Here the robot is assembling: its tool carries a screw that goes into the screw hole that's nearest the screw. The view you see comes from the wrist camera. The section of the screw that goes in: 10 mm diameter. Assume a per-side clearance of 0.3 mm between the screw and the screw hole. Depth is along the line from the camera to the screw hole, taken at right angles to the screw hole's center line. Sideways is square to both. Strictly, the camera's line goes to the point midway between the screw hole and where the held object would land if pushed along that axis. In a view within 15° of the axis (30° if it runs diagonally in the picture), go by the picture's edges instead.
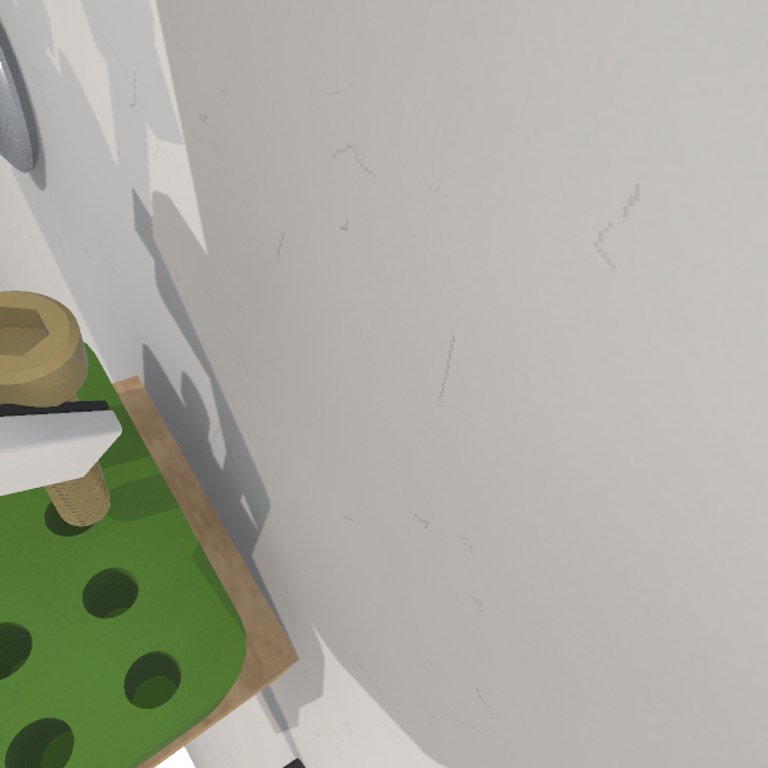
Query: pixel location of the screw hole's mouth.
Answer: [72, 513]

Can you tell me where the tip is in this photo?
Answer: [85, 505]

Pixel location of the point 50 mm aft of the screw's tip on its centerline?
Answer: [30, 379]

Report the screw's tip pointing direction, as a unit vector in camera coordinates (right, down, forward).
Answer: [-0.31, 0.53, 0.79]

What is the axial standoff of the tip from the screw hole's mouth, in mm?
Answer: 4.7 mm

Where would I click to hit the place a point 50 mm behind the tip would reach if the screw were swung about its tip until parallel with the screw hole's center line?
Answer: [49, 379]

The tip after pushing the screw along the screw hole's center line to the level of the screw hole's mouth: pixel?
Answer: [88, 513]

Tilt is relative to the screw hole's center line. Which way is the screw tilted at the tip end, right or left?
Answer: Right

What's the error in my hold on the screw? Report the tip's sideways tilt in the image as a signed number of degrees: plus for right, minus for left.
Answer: 3°
